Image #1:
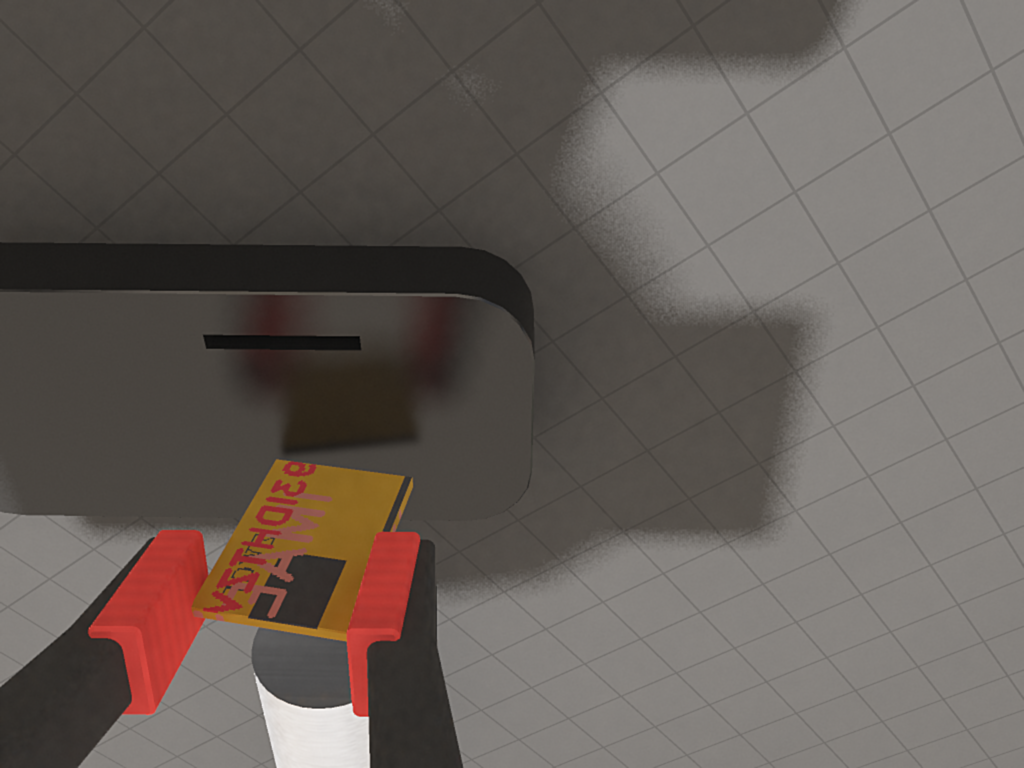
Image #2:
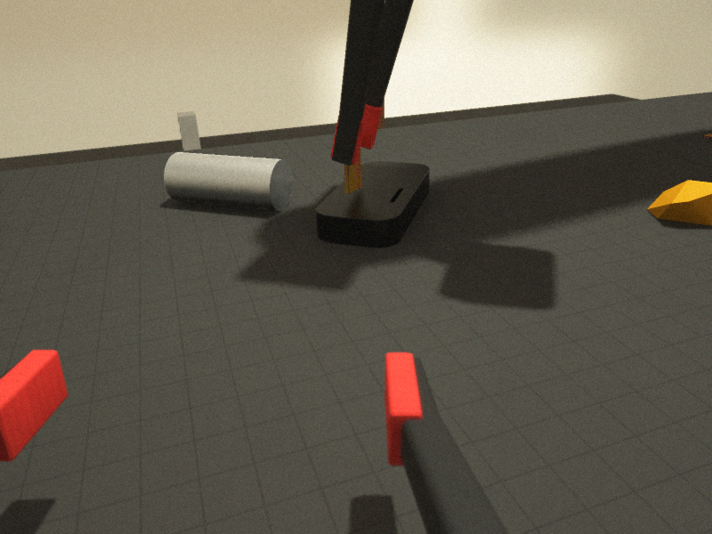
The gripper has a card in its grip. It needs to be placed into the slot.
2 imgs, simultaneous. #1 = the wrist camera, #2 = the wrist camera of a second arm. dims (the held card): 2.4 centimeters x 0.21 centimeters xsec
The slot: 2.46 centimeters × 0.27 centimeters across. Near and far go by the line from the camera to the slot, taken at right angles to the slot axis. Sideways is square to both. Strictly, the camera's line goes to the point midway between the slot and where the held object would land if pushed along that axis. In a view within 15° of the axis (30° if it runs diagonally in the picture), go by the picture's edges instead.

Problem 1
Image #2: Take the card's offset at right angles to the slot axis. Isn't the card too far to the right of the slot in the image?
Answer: No
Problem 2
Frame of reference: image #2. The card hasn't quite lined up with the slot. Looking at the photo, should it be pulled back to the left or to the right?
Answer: It should be pulled back to the right.
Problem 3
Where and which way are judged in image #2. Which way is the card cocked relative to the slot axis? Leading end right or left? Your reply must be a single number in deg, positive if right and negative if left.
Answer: -1
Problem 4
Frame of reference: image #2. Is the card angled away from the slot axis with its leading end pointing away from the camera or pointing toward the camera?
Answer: toward
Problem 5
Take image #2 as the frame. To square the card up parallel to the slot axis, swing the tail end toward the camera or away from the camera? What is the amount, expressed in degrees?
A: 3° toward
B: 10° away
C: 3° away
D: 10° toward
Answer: D
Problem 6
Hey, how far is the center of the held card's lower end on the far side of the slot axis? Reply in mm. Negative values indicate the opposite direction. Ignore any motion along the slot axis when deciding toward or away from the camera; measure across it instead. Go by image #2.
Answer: -0.9
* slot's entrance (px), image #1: x=282, y=342
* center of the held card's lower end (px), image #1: x=344, y=471
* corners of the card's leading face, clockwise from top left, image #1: x=276, y=458, x=412, y=476, x=413, y=485, x=278, y=467
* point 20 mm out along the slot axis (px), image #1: x=250, y=421
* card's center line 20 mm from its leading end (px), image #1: x=300, y=561
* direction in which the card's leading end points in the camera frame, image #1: [0.19, -0.61, 0.77]
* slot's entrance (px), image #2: x=396, y=195
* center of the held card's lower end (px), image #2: x=353, y=190
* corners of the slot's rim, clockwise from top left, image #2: x=399, y=188, x=403, y=188, x=393, y=202, x=389, y=202
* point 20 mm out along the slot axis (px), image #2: x=397, y=161
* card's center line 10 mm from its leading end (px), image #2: x=353, y=173
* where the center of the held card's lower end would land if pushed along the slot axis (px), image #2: x=353, y=196
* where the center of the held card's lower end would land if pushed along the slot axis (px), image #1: x=347, y=458
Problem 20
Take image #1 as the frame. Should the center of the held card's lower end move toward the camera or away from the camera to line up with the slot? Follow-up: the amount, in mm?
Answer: toward, 19.4 mm
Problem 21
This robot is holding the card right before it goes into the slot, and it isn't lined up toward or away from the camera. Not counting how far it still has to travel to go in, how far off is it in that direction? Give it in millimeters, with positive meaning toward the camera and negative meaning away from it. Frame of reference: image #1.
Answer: -19.4 mm
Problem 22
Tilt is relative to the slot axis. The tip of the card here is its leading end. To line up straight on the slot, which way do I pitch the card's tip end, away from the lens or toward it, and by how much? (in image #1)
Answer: Away from the lens, 6°
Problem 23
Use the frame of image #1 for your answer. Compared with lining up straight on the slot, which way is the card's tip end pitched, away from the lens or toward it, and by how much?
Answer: Toward the lens, 6°
